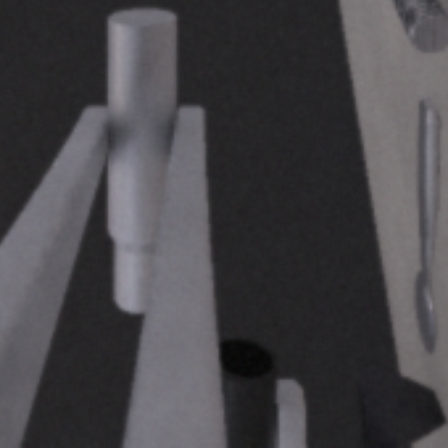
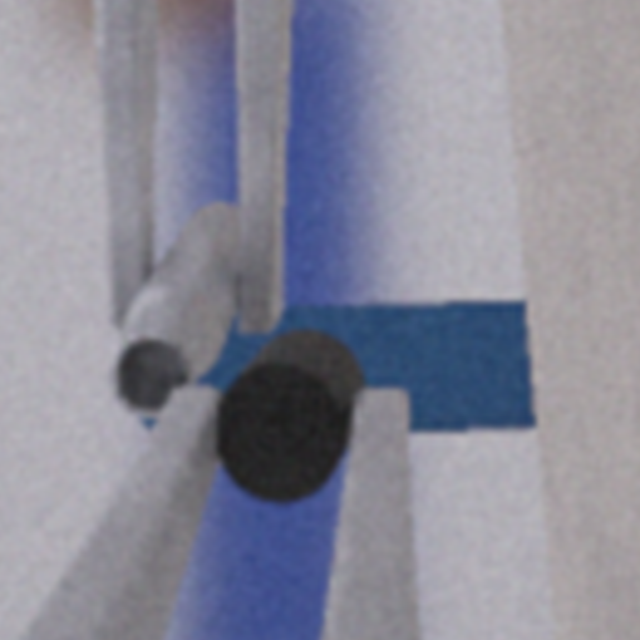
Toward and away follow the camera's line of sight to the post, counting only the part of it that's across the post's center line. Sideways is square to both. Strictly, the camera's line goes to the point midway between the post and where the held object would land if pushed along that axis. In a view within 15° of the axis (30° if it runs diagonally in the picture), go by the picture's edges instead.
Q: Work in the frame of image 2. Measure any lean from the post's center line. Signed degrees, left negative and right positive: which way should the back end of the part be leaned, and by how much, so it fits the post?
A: +8°
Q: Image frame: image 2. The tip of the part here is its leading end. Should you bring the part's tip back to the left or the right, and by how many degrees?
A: The left, 8°
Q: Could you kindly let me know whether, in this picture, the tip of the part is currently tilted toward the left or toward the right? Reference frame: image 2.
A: The tip is tilted toward the right.
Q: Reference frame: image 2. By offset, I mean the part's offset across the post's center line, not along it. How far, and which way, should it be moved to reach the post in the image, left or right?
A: 21 mm left
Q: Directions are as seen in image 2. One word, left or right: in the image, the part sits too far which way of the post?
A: right
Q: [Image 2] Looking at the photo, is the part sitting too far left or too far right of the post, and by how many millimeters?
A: Too far right, 21 mm
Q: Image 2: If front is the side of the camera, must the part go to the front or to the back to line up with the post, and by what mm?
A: To the back, 11 mm.
